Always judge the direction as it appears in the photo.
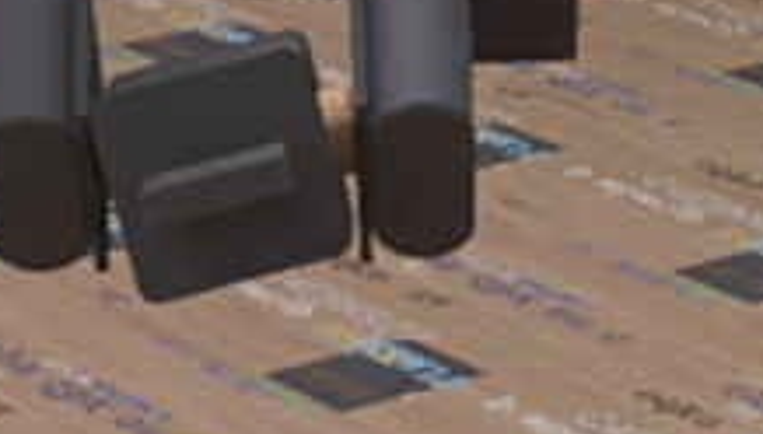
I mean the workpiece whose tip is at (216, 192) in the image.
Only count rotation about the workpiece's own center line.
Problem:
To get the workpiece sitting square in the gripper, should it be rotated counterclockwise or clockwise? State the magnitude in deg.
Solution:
13 degrees clockwise
